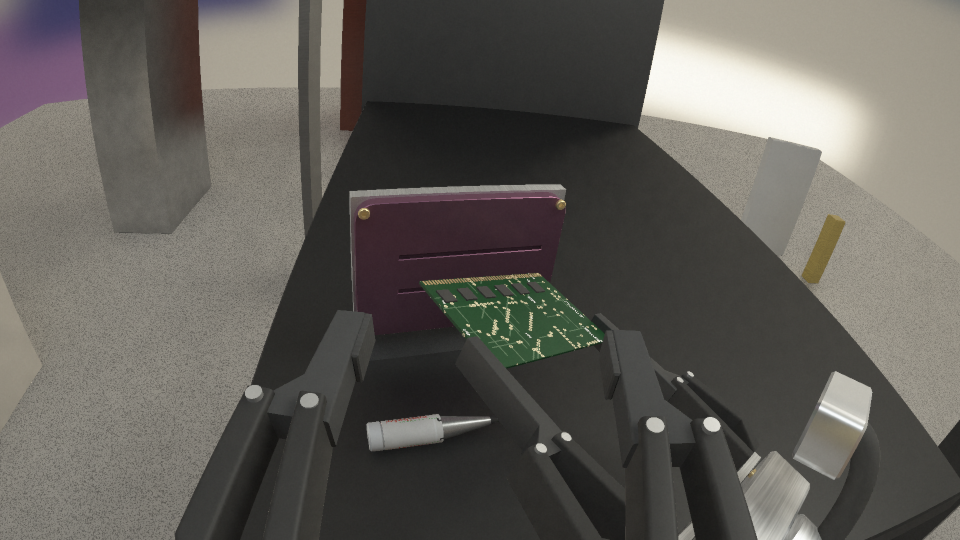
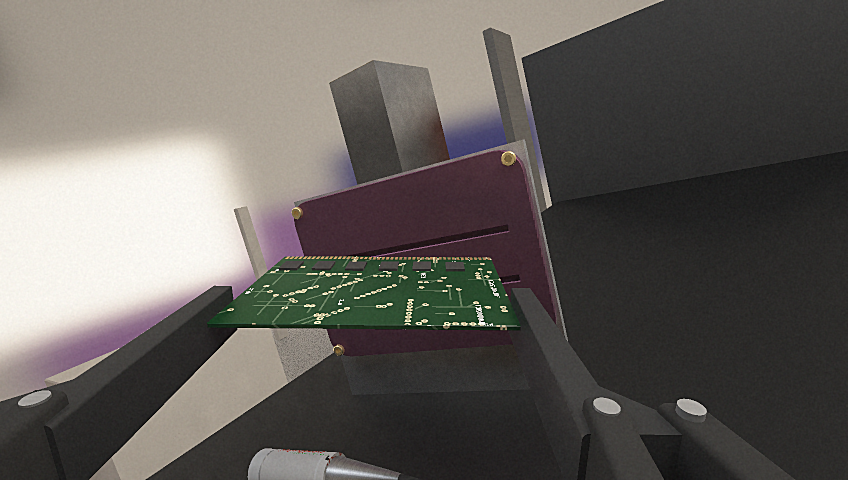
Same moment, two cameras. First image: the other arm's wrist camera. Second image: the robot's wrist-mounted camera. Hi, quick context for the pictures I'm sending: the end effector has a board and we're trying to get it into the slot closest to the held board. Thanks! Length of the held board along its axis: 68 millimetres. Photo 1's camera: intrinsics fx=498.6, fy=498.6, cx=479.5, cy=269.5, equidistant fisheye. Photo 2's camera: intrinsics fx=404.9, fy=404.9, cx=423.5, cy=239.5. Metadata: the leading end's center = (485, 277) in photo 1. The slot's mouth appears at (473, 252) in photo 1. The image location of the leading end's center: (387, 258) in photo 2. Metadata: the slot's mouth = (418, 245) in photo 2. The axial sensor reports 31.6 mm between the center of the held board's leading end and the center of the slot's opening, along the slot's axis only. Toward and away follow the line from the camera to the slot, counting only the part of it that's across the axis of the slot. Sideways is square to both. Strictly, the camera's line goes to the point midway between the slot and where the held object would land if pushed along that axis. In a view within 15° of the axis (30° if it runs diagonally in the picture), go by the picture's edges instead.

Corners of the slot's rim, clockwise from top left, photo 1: (401, 255), (540, 245), (539, 249), (401, 259)
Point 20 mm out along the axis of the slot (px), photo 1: (483, 269)
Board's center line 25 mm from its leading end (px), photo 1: (510, 303)
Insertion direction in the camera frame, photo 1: [-0.31, -0.54, 0.78]
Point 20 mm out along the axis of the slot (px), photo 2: (403, 255)
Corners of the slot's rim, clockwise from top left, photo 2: (344, 256), (504, 225), (506, 231), (346, 261)
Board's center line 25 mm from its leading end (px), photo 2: (380, 277)
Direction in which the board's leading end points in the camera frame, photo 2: [0.02, -0.26, 0.96]
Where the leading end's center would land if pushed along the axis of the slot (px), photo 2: (412, 242)
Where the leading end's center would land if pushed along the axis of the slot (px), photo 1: (469, 249)
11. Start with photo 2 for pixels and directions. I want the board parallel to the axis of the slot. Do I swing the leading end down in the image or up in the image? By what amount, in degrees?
1.1 degrees down
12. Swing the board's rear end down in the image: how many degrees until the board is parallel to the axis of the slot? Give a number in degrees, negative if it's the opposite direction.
-1.1
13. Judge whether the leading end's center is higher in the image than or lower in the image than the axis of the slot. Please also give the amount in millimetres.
1.2 mm higher
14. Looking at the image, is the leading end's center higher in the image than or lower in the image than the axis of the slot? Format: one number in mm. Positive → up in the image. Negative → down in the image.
+1.2
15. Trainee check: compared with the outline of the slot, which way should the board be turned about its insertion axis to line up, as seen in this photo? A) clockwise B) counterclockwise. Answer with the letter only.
B
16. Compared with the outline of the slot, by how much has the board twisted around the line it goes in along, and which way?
Clockwise, 15.5°.
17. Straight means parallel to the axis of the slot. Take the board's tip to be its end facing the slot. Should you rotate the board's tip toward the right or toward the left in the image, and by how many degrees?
Toward the right, 19.1°
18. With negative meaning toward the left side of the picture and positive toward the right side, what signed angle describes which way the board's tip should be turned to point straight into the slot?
+19.1°
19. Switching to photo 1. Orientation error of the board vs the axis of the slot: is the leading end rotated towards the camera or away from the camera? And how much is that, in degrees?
14.8 degrees towards
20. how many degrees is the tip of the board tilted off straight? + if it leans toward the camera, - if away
+14.8°
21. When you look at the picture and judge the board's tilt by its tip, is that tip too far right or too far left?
The tip is too far left.
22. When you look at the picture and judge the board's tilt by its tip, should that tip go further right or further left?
The tip should go further right.
